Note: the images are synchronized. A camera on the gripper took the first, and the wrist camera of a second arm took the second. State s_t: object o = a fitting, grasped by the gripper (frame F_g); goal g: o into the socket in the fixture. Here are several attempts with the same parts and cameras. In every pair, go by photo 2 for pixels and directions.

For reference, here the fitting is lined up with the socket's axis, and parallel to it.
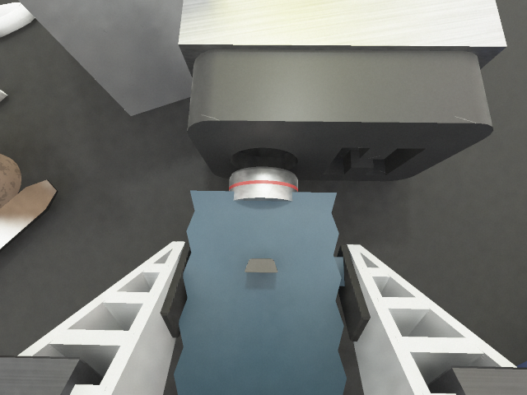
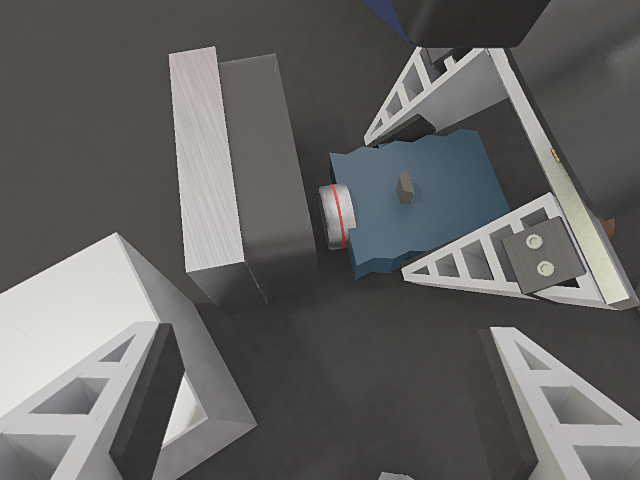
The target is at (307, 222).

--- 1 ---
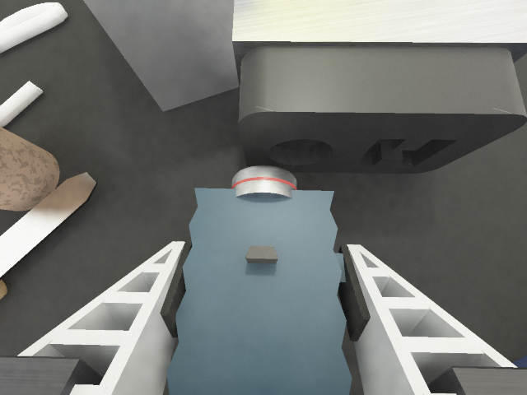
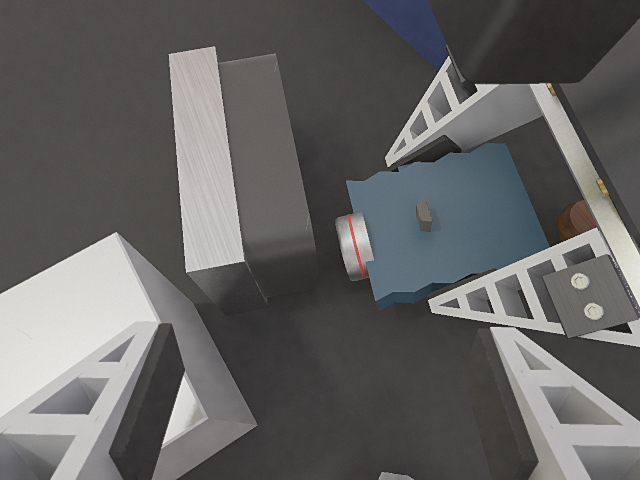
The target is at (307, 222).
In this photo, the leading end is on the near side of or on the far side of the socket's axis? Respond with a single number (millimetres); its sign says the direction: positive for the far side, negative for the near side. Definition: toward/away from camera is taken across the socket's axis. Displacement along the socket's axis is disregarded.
-5
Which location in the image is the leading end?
(343, 249)
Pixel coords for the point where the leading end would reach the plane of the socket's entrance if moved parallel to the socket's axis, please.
(314, 255)

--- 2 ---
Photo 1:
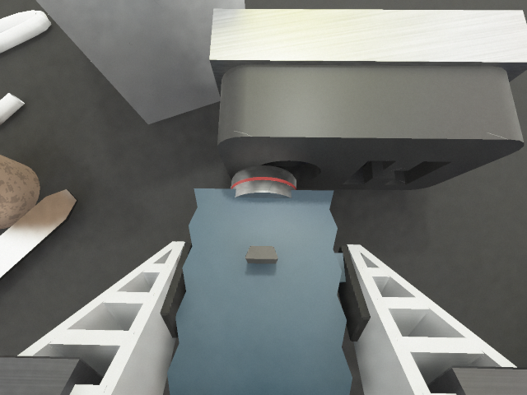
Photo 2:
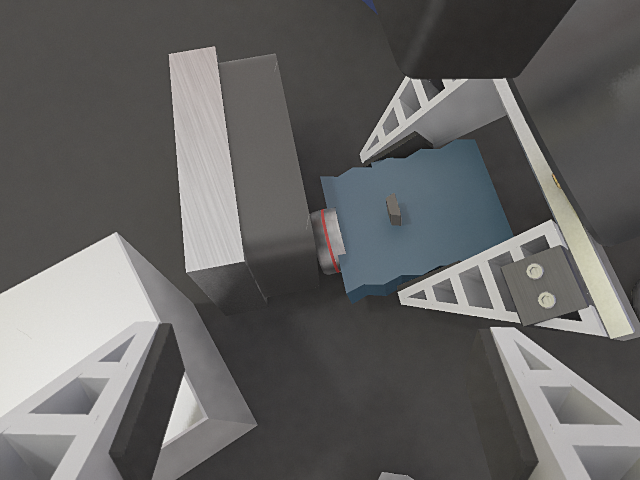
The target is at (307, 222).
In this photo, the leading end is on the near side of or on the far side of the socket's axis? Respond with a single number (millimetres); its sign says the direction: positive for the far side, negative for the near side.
0
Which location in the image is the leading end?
(317, 244)
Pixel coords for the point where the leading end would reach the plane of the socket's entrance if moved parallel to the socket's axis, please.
(312, 245)

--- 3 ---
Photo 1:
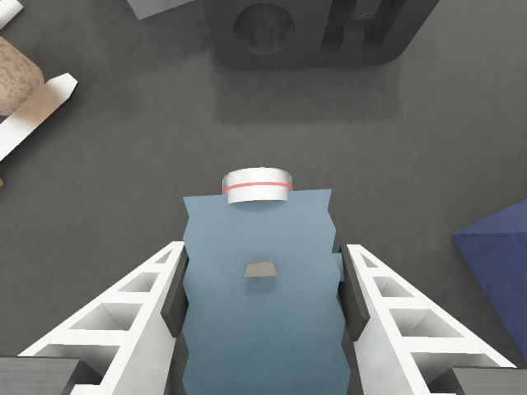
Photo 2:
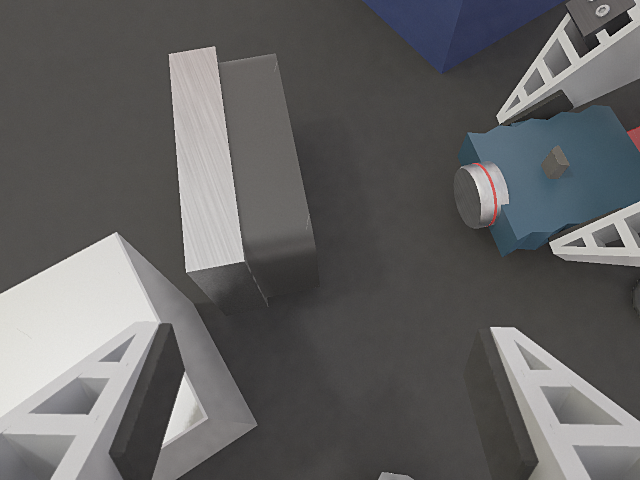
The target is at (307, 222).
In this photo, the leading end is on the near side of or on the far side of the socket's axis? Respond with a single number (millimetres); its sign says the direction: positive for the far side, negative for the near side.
-3
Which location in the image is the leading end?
(466, 198)
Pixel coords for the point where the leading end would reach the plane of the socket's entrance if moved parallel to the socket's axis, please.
(309, 228)
